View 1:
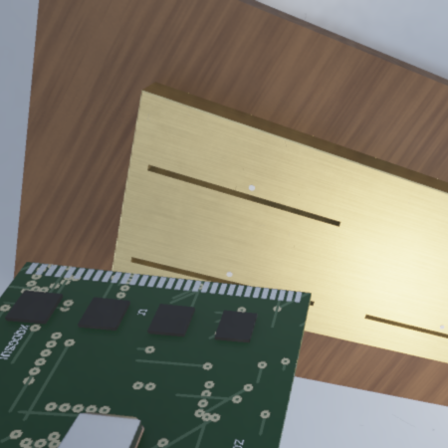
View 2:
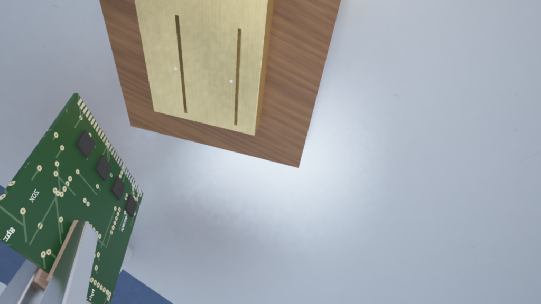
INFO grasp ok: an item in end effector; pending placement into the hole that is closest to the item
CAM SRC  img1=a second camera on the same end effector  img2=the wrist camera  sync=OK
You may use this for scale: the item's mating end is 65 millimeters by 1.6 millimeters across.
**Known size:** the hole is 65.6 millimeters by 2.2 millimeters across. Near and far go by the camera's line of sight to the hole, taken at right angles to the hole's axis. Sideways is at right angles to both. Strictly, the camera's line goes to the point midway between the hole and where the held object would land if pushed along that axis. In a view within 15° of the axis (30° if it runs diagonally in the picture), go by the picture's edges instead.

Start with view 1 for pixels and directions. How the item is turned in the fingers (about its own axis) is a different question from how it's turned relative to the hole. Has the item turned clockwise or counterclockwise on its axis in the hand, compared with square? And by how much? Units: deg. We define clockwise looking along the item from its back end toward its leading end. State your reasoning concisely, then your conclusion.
Across its leading end, its midline runs from (33, 264) to (306, 293)
Square in the fingers, that would run from (30, 255) to (306, 301)
So it's rolled about 5° counterclockwise
Answer: counterclockwise, 5°
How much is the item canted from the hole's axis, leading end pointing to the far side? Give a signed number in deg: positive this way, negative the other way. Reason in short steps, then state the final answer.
If it were straight, the item would be seen about 31° from end-on
It's seen about 48° from end-on
Its back end leans 48 - 31 = 17° to the far side, so its leading end points to the near side
Answer: -17
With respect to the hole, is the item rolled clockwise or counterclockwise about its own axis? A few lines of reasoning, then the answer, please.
Across its leading end, its midline runs from (33, 264) to (306, 293)
Matched to the hole, that would run from (28, 242) to (303, 311)
So it's rolled about 13° counterclockwise
Answer: counterclockwise
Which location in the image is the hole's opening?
(249, 197)
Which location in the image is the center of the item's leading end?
(176, 279)
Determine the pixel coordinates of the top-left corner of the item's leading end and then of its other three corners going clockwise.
(32, 261), (306, 291), (306, 295), (34, 266)
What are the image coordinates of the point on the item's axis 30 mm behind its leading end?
(130, 378)
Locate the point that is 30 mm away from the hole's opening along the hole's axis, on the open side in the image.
(235, 230)
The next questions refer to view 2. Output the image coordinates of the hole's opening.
(181, 69)
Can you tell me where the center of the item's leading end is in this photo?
(114, 150)
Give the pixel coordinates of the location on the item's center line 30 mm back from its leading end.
(91, 203)
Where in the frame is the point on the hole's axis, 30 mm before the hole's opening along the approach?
(157, 94)
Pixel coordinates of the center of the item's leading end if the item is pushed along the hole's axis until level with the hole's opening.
(180, 80)
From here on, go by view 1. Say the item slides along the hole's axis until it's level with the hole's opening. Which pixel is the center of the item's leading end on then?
(226, 186)
